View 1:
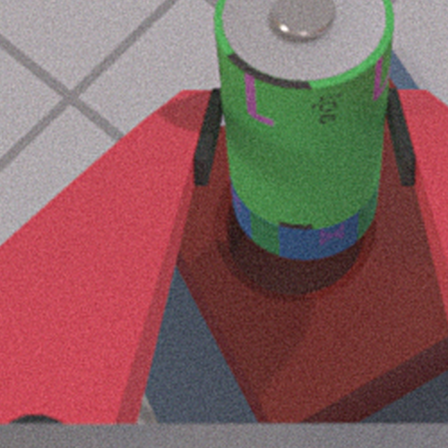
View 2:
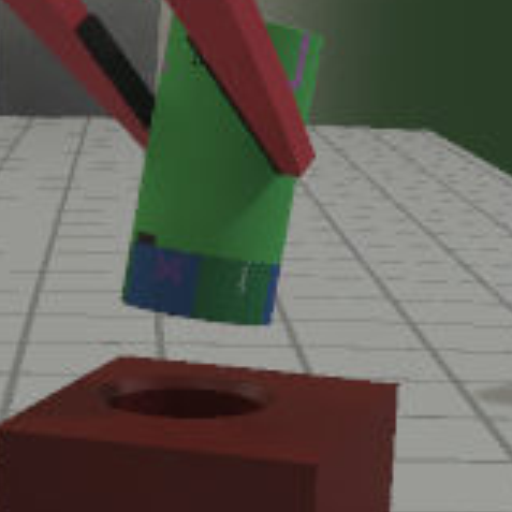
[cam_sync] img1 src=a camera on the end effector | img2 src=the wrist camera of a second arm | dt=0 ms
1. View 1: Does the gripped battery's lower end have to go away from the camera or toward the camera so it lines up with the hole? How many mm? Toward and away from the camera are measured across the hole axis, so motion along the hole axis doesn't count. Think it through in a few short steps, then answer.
View 1: tip at (305, 196), hole at (295, 222)
View 2: tip at (195, 314), hole at (186, 395)
Let g be the gap along the axis, d the offset away from view 1's camera, and s the offset to the right in view 1
s ≈ 1.9 mm
In view 1 it looks 4.7 mm out along the axis: 0.34 g + 0.94 d - 0.01 s = 4.7
In view 2 it looks 13.9 mm out along the axis: 0.97 g + 0.16 d - 0.18 s = 13.9
Solving: g = 14.7 mm, d = -0.3 mm
Answer: Away, 0.3 mm
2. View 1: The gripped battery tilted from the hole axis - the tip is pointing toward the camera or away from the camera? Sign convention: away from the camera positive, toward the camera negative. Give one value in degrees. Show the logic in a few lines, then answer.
If it were straight, the gripped battery would be seen about 21° from end-on
It's seen about 31° from end-on
Its top leans 31 - 21 = 10° away from the camera, so its tip points toward the camera
Answer: -10
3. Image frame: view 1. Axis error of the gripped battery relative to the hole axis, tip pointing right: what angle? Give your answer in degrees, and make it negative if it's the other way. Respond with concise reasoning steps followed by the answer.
Tip at (305, 196)
50 mm back along its center line: (304, 15)
If it were straight, that would be at (305, 65)
The difference has a component of 0.7 px left
At about 7.08 px/mm, that's 0.7 / 7.08 = 0.1 mm
Its top leans asin(0.1 / 50) = 0° that way
Answer: 0
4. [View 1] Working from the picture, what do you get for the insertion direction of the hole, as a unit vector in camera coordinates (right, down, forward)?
[0.00, 0.45, 0.89]
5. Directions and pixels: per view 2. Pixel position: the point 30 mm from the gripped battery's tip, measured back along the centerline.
(226, 139)
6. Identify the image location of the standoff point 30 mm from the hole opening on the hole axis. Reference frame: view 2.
(192, 223)
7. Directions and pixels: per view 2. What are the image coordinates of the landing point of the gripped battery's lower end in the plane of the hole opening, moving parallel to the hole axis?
(192, 397)
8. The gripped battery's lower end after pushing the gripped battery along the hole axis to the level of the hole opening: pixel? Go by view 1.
(305, 223)
